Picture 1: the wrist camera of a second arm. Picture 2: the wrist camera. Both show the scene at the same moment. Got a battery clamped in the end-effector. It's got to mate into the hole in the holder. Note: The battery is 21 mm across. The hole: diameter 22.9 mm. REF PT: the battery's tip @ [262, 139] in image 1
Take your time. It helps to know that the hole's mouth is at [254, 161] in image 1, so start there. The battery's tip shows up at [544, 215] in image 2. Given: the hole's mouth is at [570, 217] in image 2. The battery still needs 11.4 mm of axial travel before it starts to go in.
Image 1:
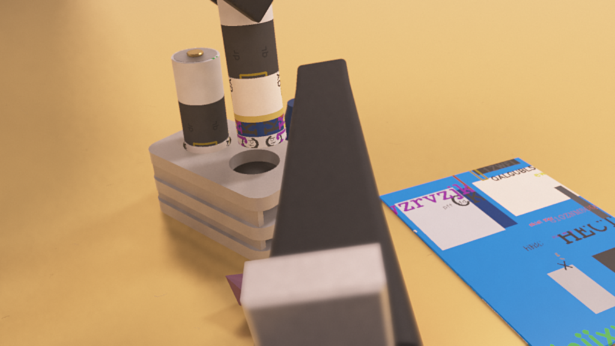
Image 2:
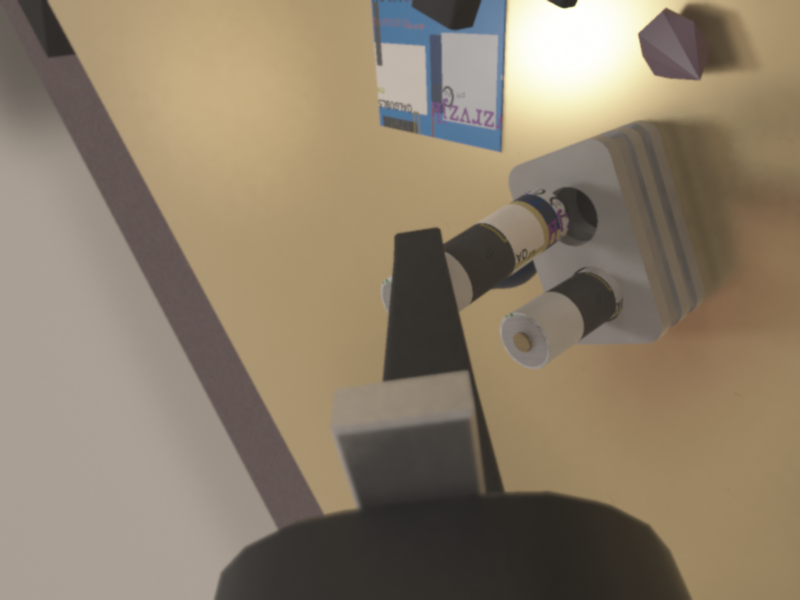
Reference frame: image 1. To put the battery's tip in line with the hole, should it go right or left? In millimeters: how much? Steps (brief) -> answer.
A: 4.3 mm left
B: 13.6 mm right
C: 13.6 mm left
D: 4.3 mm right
Tip at [262, 139], hole at [254, 161]
Gap along the axis ≈ 11.4 mm
Pushed straight in, it lands at [264, 162]
Its miss has a component of 9.7 px right
Scale that way ≈ 2.26 px/mm
Offset = 9.7 / 2.26 = 4.3 mm
=> A

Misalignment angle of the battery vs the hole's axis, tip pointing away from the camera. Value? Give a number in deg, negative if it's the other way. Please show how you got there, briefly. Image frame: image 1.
If it were straight, the battery would be seen about 63° from end-on
It's seen about 70° from end-on
Its rear end leans 70 - 63 = 7° farther from the camera, so its tip points closer to the camera
=> -7

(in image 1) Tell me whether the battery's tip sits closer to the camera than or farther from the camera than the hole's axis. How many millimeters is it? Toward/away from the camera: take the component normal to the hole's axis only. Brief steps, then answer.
Image 1: tip at [262, 139], hole at [254, 161]
Image 2: tip at [544, 215], hole at [570, 217]
Let g be the gap along the axis, d the offset away from image 1's camera, and s the offset to the right in image 1
s ≈ 4.3 mm
In image 1 it looks 9.0 mm out along the axis: 0.87 g + 0.49 d = 9.0
In image 2 it looks -4.6 mm across the axis (down is positive): 0.59 d - 0.81 s = -4.6
Solving: g = 11.4 mm, d = -1.9 mm
=> Closer, 1.9 mm
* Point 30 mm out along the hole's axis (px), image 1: [248, 98]
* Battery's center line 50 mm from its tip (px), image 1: [247, 22]
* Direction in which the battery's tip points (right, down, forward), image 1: [0.09, 0.91, 0.41]
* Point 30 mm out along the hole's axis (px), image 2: [518, 242]
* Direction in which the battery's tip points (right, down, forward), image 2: [0.73, -0.48, 0.49]
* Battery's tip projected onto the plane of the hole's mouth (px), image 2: [562, 206]

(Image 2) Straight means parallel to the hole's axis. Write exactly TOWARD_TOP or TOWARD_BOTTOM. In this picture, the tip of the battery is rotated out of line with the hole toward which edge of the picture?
TOWARD_TOP

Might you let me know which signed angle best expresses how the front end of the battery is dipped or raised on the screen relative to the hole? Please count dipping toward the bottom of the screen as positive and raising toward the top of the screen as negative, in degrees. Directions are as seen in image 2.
-6°
